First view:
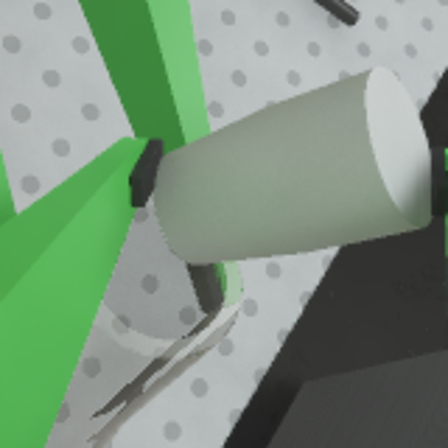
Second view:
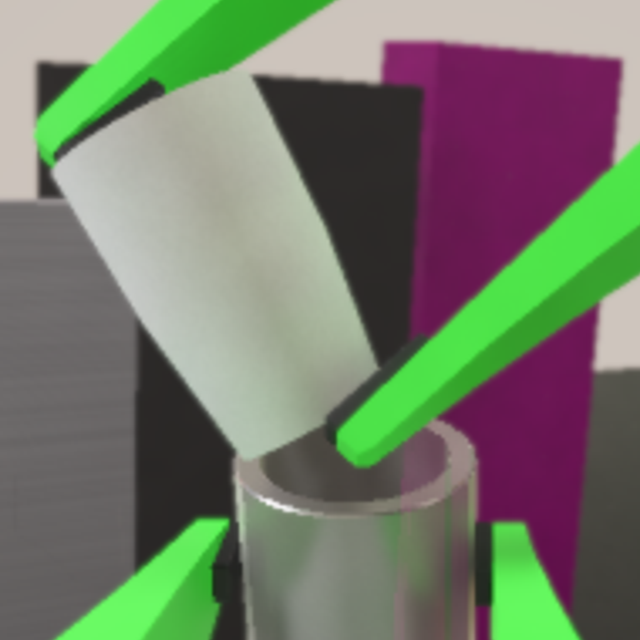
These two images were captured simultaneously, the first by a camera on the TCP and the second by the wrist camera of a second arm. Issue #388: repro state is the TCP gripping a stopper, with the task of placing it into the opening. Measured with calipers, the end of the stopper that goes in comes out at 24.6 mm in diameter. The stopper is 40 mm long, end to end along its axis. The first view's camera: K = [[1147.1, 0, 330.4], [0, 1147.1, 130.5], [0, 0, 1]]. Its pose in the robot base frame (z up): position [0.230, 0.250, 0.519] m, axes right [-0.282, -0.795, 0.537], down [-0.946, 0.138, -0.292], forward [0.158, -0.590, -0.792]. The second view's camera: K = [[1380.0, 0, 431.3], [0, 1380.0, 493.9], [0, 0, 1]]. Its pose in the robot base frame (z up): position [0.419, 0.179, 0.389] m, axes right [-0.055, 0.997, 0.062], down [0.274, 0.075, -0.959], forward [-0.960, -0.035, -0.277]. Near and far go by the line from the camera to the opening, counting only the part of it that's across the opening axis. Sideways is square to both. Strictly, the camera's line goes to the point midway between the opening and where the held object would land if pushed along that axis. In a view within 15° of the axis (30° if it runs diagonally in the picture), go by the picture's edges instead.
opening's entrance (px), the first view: (160, 270)
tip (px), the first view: (185, 208)
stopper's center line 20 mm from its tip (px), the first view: (290, 178)
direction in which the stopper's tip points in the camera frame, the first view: [-0.89, 0.27, 0.37]
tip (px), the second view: (314, 421)
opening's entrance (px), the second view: (355, 456)
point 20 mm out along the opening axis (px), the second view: (350, 310)
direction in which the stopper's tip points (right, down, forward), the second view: [0.47, 0.87, 0.16]
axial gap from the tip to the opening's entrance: 8.2 mm
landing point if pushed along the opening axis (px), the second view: (317, 481)
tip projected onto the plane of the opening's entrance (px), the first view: (166, 229)

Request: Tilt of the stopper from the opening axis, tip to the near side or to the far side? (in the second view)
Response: near side

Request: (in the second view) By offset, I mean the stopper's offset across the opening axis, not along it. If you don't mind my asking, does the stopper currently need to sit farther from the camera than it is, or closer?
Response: farther

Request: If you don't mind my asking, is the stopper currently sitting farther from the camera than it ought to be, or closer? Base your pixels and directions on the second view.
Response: closer

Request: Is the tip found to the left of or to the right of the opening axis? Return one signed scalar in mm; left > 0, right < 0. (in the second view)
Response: 5.0

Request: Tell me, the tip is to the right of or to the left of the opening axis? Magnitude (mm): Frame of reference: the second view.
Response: 5.0 mm left

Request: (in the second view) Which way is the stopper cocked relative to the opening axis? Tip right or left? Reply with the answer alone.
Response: right

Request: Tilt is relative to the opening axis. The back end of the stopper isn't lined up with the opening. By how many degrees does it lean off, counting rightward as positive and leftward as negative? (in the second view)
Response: -26°
